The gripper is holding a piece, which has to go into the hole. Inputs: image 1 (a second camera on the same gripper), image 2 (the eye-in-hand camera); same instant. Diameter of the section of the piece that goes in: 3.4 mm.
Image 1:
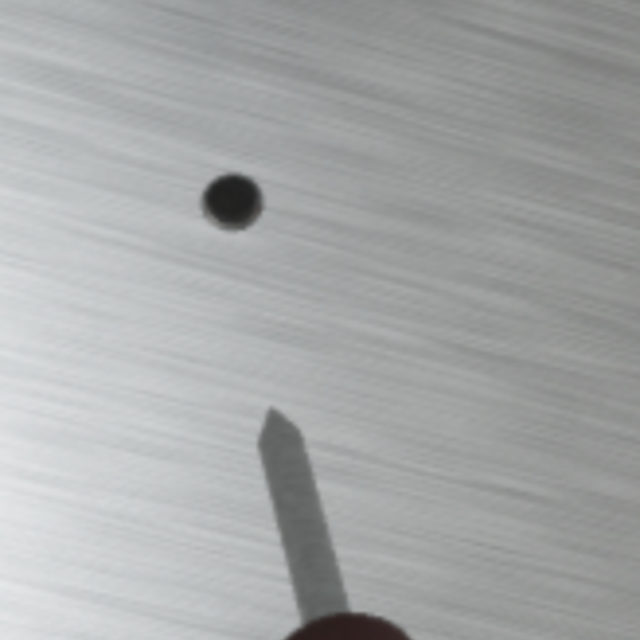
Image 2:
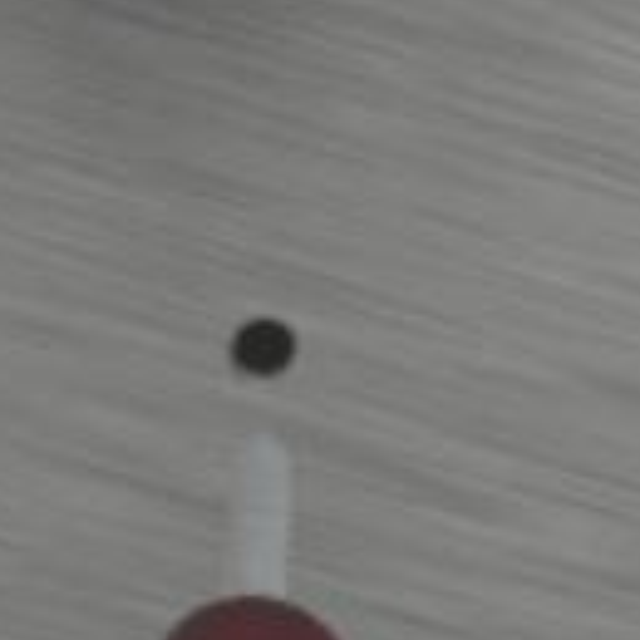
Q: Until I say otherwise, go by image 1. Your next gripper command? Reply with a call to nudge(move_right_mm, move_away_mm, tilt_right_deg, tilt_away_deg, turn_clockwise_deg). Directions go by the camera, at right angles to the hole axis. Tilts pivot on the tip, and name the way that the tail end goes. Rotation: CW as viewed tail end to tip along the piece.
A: nudge(-1.5, -4.0, -4, 1, 0)
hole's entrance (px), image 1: (232, 202)
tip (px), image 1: (272, 409)
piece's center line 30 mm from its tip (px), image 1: (328, 626)
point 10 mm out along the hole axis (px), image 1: (237, 257)
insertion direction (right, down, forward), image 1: [-0.03, -0.62, 0.78]
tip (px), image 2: (262, 435)
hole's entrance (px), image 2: (264, 351)
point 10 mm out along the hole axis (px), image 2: (273, 400)
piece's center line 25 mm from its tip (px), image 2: (254, 598)
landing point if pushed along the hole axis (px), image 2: (239, 297)
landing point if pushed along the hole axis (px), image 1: (254, 246)

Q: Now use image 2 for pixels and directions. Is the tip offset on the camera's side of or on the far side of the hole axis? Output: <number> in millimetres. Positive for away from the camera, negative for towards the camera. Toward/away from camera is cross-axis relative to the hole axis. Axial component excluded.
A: -4

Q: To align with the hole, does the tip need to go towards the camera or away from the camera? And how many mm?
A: away, 4 mm
